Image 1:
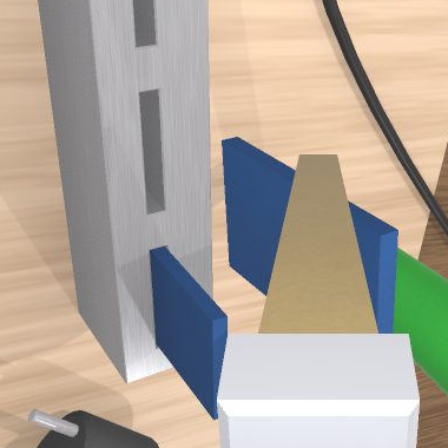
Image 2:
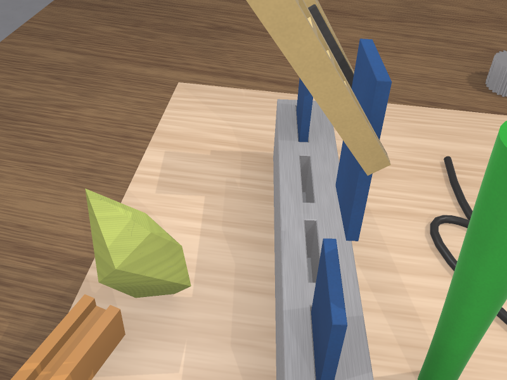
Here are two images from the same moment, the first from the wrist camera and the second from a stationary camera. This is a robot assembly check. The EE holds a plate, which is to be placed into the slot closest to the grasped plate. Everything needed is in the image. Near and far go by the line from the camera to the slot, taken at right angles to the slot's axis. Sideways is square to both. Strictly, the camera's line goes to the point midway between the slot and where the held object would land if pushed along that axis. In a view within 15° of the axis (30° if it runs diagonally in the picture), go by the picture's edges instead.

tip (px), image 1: (232, 203)
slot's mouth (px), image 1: (153, 155)
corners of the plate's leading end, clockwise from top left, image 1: (221, 139), (237, 136), (243, 261), (228, 265)
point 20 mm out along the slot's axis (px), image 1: (187, 187)
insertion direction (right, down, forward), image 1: [-0.55, -0.49, 0.67]
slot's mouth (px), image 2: (312, 249)
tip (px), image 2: (346, 211)
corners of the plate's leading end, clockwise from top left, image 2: (335, 185), (346, 186), (358, 241), (346, 241)
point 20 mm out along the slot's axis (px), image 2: (318, 213)
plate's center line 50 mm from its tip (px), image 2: (368, 89)
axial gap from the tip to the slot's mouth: 25.3 mm
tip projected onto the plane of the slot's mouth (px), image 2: (337, 257)
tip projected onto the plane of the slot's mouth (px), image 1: (187, 162)

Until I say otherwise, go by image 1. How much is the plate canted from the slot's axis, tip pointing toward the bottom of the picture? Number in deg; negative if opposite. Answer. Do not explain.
+4

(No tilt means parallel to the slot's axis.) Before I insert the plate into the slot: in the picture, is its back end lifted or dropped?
Lifted

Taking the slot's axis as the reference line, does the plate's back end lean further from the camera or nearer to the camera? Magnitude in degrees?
nearer, 4 degrees

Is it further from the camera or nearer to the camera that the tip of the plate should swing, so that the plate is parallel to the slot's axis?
nearer

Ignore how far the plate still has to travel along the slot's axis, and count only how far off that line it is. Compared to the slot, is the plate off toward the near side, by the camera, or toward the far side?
Toward the far side, 9.3 mm.

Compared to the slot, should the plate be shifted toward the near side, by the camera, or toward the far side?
Toward the near side, 9.3 mm.
